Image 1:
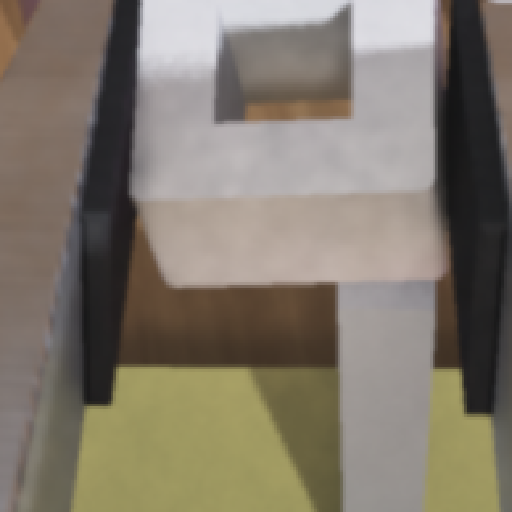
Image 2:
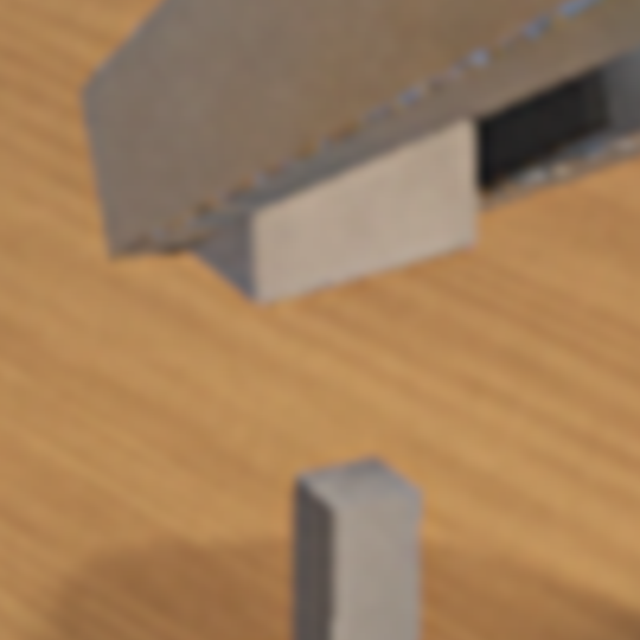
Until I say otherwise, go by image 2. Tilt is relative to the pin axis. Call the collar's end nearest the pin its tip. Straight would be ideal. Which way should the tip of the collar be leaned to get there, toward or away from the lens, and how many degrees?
Toward the lens, 3°
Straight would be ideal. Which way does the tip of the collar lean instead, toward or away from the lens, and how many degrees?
Away from the lens, 3°
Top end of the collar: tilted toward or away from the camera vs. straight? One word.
toward
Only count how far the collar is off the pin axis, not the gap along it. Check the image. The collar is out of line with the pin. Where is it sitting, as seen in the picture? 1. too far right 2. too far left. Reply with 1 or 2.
2
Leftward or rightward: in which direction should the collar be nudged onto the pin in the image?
Rightward
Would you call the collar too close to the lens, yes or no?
Yes
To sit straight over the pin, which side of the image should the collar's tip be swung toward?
Left
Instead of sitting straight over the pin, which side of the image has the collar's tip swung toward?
Right
